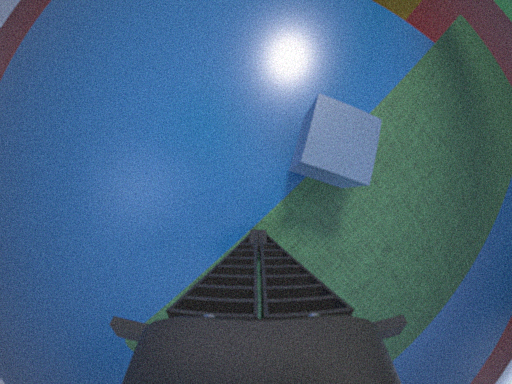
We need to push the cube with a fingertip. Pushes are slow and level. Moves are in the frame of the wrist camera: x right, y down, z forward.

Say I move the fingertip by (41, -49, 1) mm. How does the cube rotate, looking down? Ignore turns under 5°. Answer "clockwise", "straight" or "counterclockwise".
straight

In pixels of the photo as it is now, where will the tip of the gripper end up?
(316, 165)

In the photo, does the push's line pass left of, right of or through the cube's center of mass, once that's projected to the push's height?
Through it
